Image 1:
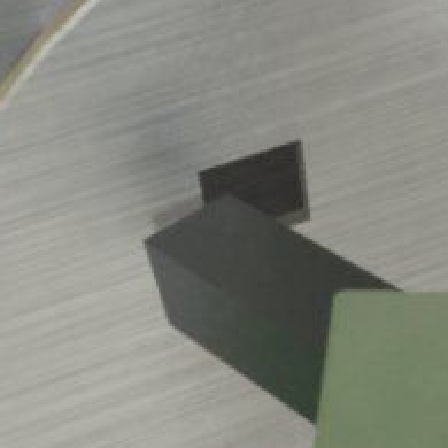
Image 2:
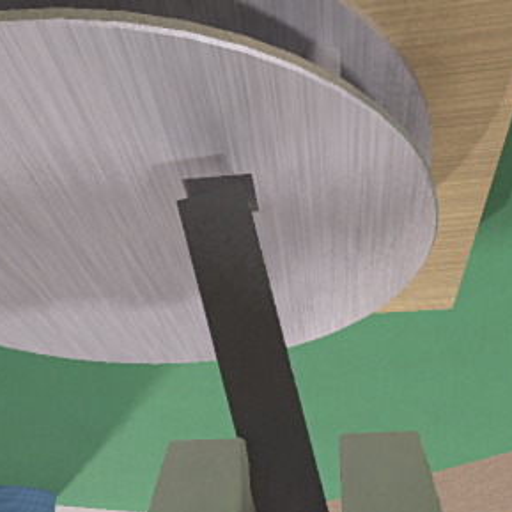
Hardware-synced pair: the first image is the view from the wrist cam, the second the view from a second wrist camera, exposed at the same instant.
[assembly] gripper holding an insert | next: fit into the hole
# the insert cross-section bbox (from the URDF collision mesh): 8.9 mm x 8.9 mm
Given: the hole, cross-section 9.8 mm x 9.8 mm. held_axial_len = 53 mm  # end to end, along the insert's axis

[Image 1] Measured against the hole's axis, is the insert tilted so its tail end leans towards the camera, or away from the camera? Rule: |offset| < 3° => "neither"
Towards

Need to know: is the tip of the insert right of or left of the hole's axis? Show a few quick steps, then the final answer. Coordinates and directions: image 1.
Tip at (198, 259), hole at (256, 196)
Gap along the axis ≈ 5.4 mm
Pushed straight in, it lands at (178, 221)
Its miss has a component of 79.9 px left
Scale that way ≈ 11.18 px/mm
Offset = 79.9 / 11.18 = 7.1 mm
=> Left

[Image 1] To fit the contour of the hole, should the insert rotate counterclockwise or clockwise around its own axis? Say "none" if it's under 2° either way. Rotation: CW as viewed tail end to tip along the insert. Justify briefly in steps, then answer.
Across its tip, its midline runs from (156, 283) to (239, 235)
Matched to the hole, that would run from (156, 283) to (239, 235)
So it's rolled about 0°
=> none

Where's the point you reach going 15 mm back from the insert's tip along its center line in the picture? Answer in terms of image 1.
(301, 323)

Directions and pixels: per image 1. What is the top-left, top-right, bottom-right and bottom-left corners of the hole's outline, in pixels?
(197, 172), (301, 138), (310, 219), (212, 252)

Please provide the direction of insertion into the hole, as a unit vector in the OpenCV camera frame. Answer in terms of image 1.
[-0.42, -0.65, 0.64]

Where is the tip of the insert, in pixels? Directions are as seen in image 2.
(213, 200)

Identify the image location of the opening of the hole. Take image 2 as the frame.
(221, 195)

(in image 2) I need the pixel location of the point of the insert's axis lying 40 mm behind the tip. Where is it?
(289, 495)

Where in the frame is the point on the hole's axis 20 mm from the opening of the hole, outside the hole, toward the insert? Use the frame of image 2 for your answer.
(221, 325)

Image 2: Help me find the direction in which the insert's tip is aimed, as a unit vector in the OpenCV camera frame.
[-0.25, -0.97, 0.01]

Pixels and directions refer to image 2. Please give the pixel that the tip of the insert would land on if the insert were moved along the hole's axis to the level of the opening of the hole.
(214, 165)
